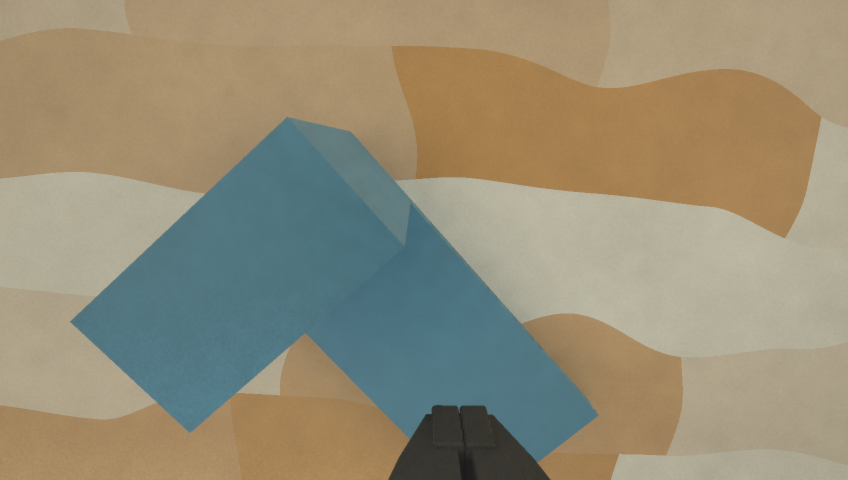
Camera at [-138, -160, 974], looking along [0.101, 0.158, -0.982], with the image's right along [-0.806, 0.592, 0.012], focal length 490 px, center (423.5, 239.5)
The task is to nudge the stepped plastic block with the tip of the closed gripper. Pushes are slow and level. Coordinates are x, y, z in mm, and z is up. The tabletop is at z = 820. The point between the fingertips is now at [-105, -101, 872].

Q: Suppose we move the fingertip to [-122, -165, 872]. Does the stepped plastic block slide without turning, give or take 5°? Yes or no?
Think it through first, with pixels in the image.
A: The push goes from [457, 444] to [343, 172].
In the image, it goes mostly up.
The center of mass is at [351, 287]. Projected to the push's height, it's at [336, 319].
The push's line passes right of the center of mass.
Pushing up, right of the center of mass, turns it counterclockwise.
Answer: No

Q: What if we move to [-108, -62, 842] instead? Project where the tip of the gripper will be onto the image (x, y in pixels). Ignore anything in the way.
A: [531, 475]

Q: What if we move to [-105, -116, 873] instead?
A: [417, 395]

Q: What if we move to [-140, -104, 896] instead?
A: [623, 403]
